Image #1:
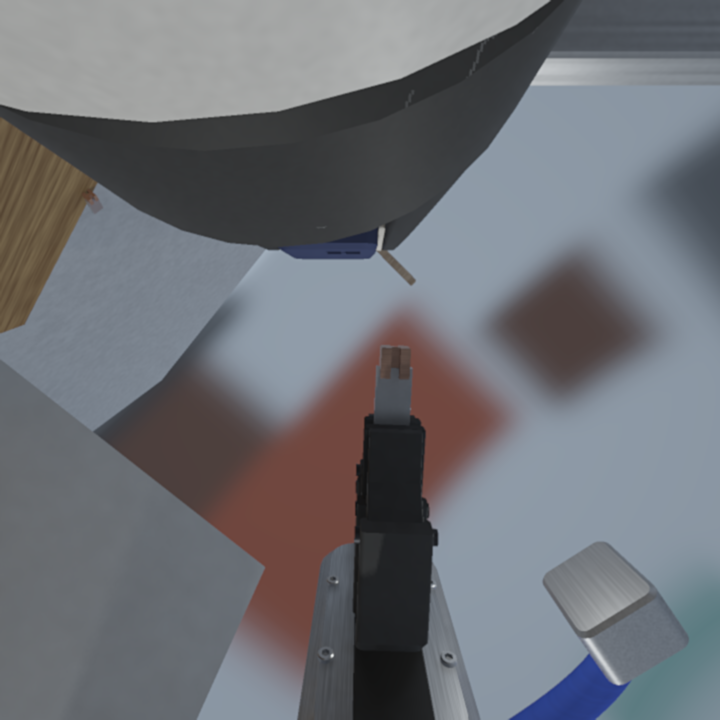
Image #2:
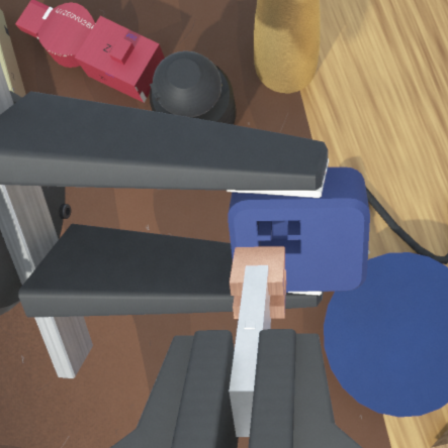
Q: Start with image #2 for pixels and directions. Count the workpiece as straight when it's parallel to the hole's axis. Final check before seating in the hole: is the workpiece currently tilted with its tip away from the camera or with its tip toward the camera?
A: It is tilted with its tip 2° toward the camera.

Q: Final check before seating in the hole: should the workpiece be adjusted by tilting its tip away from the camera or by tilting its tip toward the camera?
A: It should be adjusted by tilting its tip 2° away from the camera.

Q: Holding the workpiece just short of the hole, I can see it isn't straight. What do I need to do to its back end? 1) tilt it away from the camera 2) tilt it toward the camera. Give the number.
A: 2

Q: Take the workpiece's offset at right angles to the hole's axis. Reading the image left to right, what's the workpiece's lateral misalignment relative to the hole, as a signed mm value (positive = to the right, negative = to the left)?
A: -3 mm

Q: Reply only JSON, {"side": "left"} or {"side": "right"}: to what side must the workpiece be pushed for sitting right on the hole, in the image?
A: {"side": "right"}

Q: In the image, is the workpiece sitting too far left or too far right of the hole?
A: Left

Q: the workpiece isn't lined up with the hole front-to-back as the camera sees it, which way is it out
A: forward, toward the camera
